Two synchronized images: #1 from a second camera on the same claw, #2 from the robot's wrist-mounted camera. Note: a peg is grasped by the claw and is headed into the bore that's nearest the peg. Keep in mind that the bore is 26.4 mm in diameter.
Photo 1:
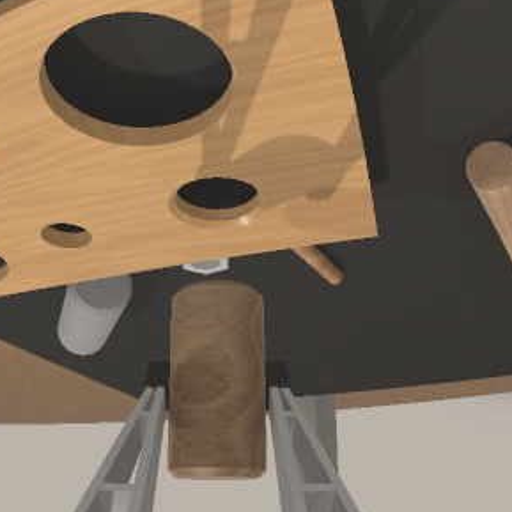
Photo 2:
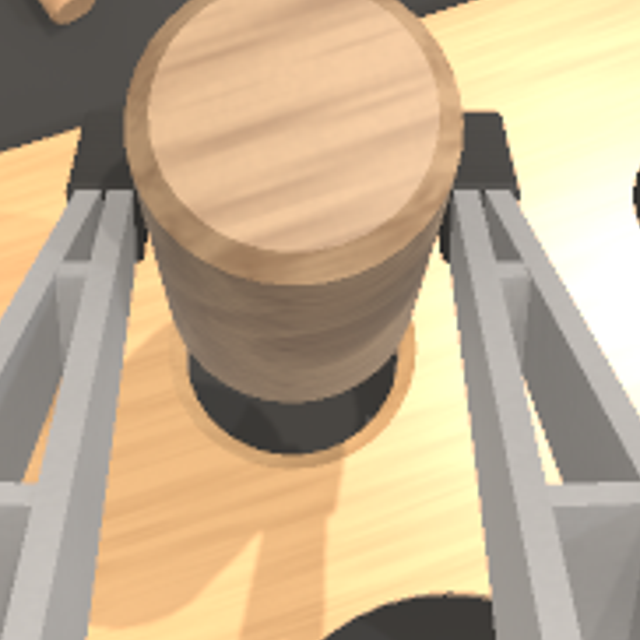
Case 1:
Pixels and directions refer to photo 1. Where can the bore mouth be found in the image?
(217, 205)

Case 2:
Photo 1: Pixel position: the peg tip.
(217, 295)

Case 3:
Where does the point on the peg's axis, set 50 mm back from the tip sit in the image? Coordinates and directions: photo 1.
(216, 473)

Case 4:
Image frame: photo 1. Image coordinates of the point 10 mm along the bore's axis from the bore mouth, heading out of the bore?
(217, 233)

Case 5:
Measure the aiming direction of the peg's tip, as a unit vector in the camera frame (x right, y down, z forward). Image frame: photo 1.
[0.01, -0.94, 0.33]

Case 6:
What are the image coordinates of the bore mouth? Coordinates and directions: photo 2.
(292, 346)

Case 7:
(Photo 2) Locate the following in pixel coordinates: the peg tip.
(291, 284)

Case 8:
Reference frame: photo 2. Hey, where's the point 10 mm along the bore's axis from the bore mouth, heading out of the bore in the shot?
(292, 328)

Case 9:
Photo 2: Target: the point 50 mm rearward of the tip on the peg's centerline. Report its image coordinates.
(293, 117)

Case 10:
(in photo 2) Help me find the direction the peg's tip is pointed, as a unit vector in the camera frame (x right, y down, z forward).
[0.02, 0.43, 0.90]

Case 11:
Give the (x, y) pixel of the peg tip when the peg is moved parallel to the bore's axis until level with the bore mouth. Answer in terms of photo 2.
(291, 346)

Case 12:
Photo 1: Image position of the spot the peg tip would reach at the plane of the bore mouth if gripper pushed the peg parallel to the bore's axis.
(217, 205)
